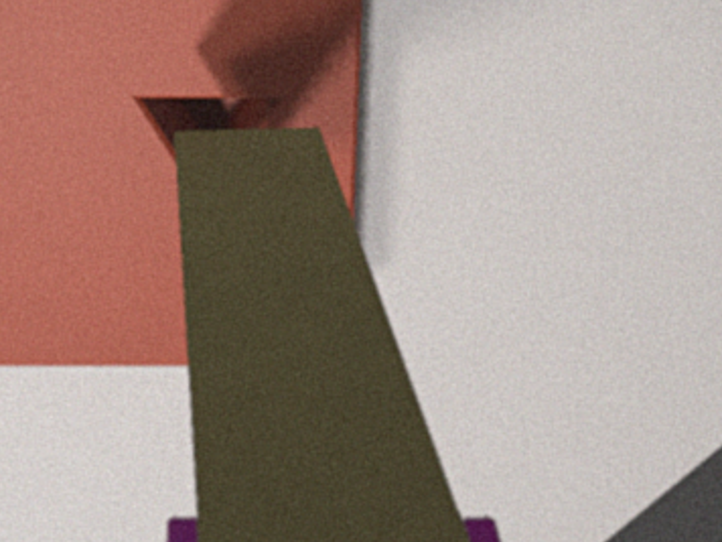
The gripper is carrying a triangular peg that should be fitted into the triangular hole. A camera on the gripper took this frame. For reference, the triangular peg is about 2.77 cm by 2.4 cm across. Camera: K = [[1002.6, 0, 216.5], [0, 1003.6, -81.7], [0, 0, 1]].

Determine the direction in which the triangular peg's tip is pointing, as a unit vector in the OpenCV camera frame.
[-0.07, -0.26, 0.96]
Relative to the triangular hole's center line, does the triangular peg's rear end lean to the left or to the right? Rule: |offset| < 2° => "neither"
Right
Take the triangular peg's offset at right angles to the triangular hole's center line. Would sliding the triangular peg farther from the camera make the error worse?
No
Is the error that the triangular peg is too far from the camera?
No
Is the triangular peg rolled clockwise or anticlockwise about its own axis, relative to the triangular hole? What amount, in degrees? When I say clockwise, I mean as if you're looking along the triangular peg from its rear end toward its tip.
0.0°
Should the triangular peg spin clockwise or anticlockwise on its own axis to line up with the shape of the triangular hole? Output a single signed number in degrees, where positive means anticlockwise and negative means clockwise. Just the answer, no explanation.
0.0
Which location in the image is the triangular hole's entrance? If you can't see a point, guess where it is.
[209, 136]
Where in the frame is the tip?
[246, 164]
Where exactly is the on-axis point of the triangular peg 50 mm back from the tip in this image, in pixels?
[279, 335]
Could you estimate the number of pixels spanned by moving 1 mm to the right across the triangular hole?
4.7
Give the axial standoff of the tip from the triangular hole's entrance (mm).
17.9 mm
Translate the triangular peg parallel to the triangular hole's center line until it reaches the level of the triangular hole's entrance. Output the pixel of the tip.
[243, 121]
